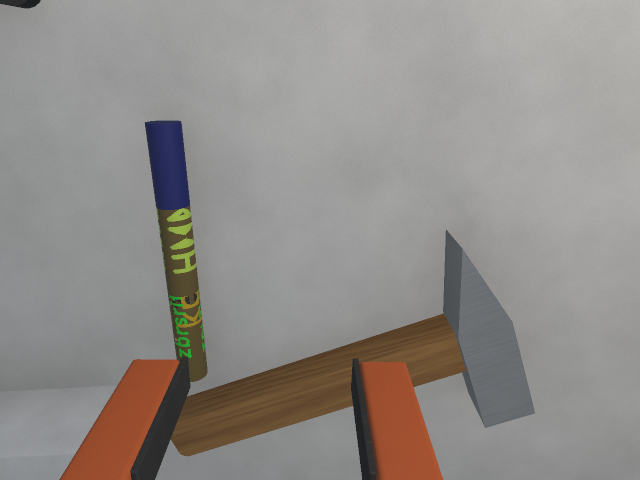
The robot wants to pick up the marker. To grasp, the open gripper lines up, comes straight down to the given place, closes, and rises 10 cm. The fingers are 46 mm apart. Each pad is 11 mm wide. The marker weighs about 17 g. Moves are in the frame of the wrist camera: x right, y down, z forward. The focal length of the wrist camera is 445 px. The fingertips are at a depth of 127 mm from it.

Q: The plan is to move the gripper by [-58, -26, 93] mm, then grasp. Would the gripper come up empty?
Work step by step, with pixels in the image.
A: Open fingertips: [127, 263] and [221, 264]
Their height above the table: 18 mm
Way in: clear.
Between the pads: nothing. They close 2 mm short of it.
Answer: Yes
